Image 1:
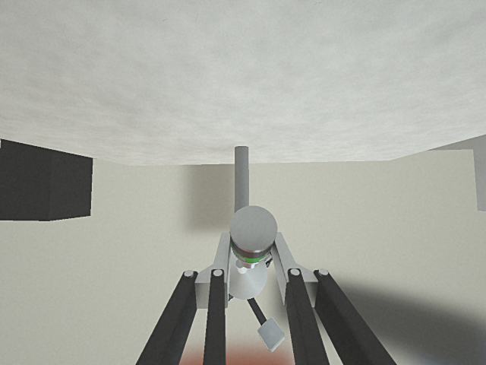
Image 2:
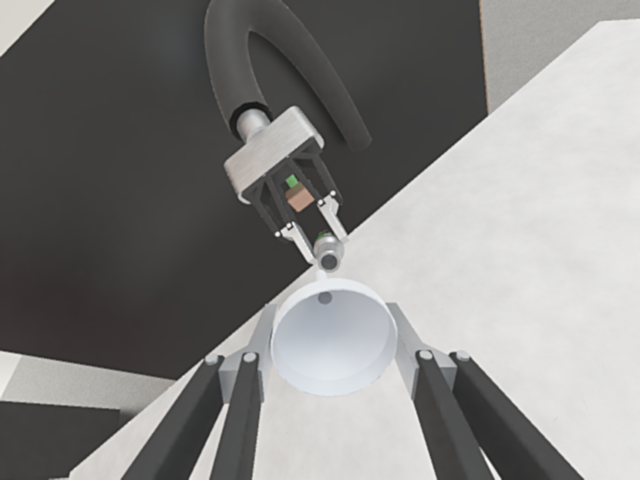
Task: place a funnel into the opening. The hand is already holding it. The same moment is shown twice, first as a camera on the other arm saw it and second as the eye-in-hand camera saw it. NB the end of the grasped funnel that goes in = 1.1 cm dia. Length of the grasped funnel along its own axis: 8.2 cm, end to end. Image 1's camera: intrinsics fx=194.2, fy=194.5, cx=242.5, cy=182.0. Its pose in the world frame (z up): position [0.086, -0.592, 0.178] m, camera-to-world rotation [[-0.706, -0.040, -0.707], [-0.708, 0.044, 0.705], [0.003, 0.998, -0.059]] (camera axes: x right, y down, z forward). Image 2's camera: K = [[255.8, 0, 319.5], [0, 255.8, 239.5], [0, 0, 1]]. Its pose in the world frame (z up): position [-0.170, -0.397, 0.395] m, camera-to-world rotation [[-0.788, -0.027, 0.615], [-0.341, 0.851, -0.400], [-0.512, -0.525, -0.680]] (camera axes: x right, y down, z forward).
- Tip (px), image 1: [240, 263]
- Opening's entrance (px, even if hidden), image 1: [249, 256]
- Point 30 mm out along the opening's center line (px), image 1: [248, 265]
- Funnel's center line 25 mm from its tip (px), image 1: [241, 267]
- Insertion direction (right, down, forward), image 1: [0.01, -0.60, -0.80]
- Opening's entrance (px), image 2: [329, 262]
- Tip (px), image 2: [320, 275]
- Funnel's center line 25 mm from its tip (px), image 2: [323, 290]
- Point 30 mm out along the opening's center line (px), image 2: [329, 275]
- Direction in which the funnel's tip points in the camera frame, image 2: [-0.09, -0.27, 0.96]

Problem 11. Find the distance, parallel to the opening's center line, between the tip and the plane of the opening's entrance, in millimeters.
Hard to tell at this size: about 2 to 21 mm. A closer look would settle it.
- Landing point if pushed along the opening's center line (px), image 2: [321, 267]
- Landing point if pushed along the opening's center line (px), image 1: [240, 257]

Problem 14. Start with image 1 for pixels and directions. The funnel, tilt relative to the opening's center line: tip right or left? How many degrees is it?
Left, 3 degrees

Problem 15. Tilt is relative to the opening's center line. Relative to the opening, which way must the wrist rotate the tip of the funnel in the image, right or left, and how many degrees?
Right, 3 degrees

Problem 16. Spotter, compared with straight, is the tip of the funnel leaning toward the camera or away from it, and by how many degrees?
Toward the camera, 6°

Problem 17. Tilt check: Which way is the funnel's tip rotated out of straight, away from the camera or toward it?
The tip is rotated 6° toward the camera.

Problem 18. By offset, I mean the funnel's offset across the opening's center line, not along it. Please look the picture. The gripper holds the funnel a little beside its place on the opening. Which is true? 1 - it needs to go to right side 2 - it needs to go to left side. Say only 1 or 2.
1

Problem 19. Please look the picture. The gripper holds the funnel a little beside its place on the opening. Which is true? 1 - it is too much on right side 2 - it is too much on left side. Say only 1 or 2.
2

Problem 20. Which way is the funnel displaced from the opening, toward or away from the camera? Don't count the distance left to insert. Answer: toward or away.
toward

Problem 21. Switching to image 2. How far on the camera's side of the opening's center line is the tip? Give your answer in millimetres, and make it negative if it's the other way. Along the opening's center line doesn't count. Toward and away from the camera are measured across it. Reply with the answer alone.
-4.7

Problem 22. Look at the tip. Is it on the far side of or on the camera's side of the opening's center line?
Far side
